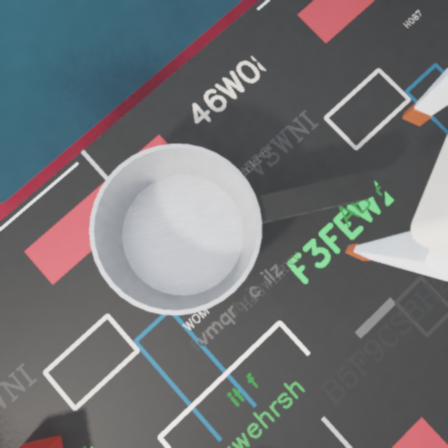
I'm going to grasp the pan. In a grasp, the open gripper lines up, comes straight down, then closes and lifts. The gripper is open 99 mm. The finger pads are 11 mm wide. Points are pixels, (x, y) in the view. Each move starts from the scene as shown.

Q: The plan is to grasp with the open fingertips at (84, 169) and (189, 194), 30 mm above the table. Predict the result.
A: It swings in the fingers, since they grip too far from its center of mass.

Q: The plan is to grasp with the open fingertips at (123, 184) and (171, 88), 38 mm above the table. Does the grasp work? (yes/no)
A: no
